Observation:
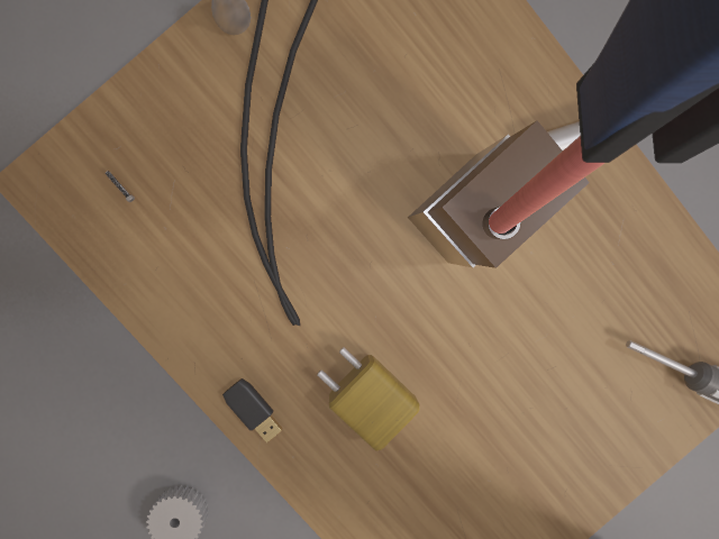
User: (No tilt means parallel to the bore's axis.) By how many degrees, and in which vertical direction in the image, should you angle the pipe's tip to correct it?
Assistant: 13° up
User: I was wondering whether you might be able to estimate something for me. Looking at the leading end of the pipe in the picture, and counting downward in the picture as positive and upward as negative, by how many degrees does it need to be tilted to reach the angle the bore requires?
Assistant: -13°
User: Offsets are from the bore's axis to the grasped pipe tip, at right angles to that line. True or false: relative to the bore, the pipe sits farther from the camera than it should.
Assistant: False
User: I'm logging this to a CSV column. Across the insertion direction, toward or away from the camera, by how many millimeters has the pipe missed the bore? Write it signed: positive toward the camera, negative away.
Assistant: 2.8
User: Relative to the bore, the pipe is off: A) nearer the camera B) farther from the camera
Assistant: A
